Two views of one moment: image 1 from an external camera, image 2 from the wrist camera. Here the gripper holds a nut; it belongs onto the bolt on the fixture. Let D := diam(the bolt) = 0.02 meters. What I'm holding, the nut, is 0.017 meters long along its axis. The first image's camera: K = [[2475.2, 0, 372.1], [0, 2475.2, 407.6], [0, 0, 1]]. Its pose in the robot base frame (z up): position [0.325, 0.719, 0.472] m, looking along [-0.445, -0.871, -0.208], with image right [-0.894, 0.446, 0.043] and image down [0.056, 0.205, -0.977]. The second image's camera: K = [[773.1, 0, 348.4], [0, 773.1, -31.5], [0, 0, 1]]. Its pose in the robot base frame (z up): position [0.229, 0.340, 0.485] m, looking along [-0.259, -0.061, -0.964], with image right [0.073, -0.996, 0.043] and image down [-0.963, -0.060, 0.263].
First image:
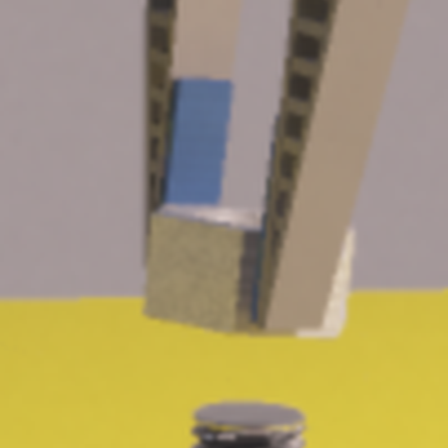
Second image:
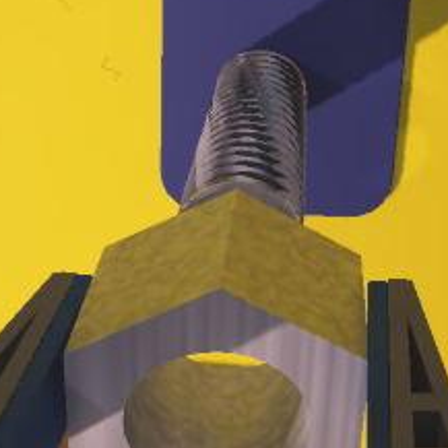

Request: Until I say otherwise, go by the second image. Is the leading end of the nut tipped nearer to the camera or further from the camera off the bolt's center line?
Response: Nearer
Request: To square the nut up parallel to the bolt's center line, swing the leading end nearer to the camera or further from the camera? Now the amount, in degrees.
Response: Further, 4°
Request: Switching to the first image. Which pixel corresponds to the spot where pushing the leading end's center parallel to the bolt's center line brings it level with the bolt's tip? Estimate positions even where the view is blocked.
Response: (242, 412)
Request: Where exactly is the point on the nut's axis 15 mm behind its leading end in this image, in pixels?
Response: (254, 231)
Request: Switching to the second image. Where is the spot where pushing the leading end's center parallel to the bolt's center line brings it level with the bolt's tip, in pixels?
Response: (243, 236)
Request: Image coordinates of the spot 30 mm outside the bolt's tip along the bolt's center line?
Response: (212, 402)
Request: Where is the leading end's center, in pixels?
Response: (232, 308)
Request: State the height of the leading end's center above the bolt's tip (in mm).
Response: 15.6 mm
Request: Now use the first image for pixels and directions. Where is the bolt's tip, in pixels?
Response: (249, 412)
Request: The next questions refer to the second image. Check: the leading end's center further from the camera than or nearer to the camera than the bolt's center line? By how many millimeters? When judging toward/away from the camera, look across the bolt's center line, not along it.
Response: Nearer, 1.0 mm
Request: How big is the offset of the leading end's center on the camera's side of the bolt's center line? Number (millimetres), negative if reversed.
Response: 1.0
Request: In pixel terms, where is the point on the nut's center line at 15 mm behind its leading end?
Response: (219, 408)
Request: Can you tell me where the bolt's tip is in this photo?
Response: (238, 241)
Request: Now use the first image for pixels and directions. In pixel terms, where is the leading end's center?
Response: (245, 320)
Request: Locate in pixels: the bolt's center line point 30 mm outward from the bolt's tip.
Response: (255, 236)
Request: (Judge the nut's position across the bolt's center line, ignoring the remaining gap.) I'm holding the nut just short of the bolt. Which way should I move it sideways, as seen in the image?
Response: Right.
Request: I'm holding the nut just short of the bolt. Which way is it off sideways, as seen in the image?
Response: Left.
